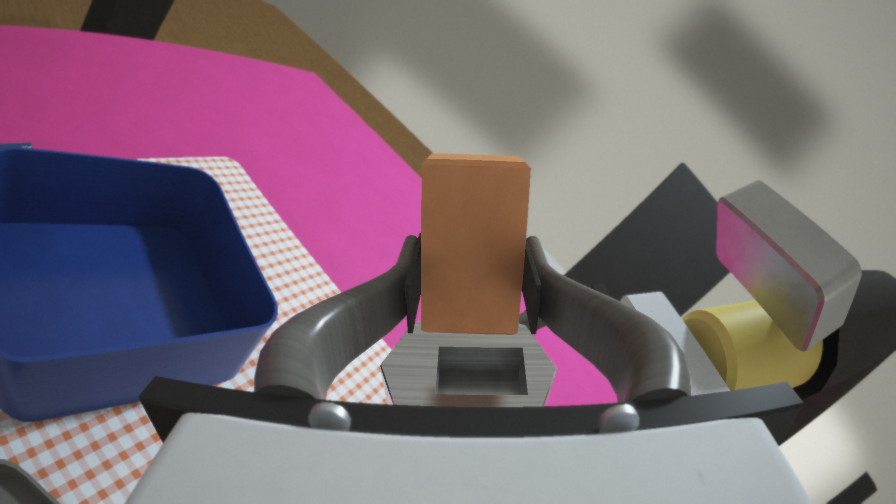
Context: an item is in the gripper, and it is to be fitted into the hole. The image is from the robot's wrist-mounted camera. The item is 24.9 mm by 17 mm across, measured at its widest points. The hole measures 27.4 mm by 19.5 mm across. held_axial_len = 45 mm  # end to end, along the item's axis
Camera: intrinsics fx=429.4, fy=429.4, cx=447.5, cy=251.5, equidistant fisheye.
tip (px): (469, 321)
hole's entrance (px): (481, 370)
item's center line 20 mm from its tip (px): (472, 252)
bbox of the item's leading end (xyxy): [426, 308, 512, 334]
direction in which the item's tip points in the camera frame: [-0.02, 0.95, 0.31]
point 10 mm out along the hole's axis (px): (482, 348)
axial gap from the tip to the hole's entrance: 21 mm
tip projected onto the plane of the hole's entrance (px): (467, 370)
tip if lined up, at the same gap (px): (484, 320)
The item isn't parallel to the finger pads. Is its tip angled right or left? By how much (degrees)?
2° left
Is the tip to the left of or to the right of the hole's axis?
left
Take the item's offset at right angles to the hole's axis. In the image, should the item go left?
No
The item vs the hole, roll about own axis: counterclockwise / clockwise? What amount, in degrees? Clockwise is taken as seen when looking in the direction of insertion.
0°
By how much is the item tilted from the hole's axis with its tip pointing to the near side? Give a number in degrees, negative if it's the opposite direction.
16
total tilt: 16°
